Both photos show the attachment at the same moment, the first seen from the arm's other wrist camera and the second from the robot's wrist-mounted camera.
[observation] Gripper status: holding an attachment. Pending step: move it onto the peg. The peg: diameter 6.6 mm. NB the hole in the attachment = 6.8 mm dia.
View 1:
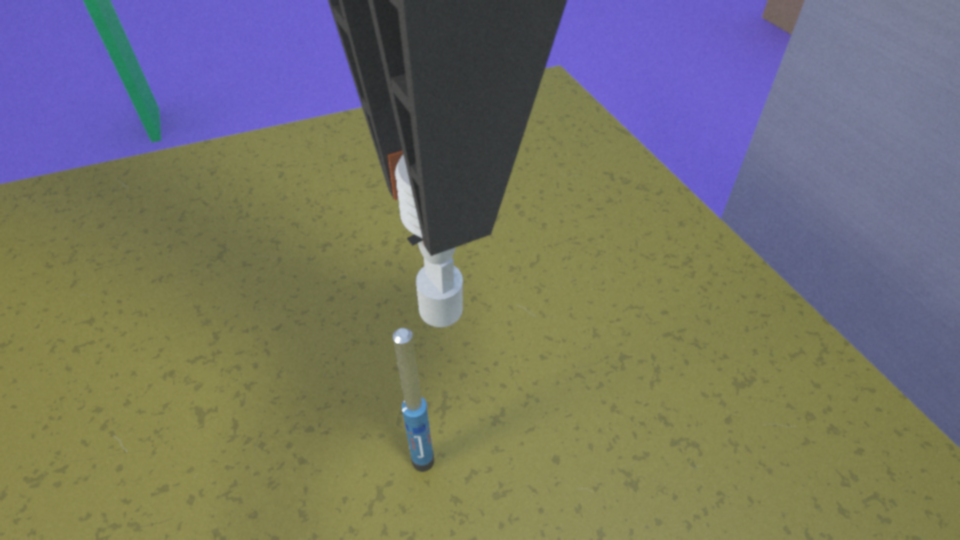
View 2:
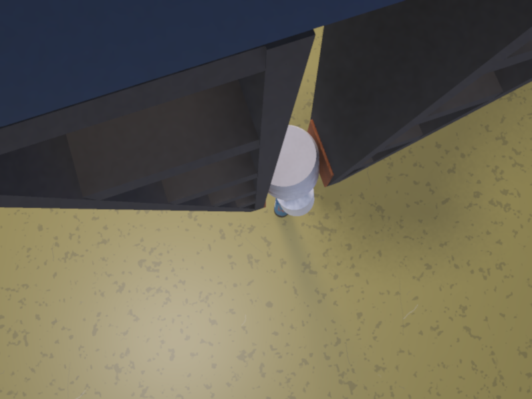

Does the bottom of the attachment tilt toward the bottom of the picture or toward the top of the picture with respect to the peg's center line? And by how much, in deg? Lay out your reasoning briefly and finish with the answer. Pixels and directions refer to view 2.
Bottom at (296, 199)
50 mm back along its center line: (287, 168)
If it were straight, that would be at (309, 166)
The difference has a component of 1.9 px toward the bottom of the picture
At about 3.24 px/mm, that's 1.9 / 3.24 = 0.6 mm
Its back end leans asin(0.6 / 50) = 1° that way, so its bottom points toward the top of the picture
Answer: up, 1°
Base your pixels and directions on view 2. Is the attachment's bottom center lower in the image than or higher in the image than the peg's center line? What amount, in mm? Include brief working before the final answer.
Bottom at (296, 199), peg at (290, 172)
Gap along the axis ≈ 8.1 mm
Pushed straight on, it lands at (295, 203)
Its miss has a component of 30.8 px toward the bottom of the picture
Scale that way ≈ 2.27 px/mm
Offset = 30.8 / 2.27 = 13.6 mm
Answer: lower, 13.6 mm
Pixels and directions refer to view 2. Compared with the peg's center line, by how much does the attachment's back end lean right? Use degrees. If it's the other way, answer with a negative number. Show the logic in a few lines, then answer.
Bottom at (296, 199)
50 mm back along its center line: (287, 168)
If it were straight, that would be at (309, 166)
The difference has a component of 21.6 px left
At about 3.35 px/mm, that's 21.6 / 3.35 = 6.4 mm
Its back end leans asin(6.4 / 50) = 7° that way, so its bottom points right
Answer: -7
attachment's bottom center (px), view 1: (440, 309)
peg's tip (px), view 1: (402, 333)
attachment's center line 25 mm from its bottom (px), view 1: (438, 263)
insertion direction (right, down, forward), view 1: [0.01, 0.69, 0.73]
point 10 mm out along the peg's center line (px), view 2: (292, 165)
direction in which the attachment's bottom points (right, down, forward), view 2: [0.12, 0.18, 0.98]
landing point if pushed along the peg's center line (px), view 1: (442, 324)
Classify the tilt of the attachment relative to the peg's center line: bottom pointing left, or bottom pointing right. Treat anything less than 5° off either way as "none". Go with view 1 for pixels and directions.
none
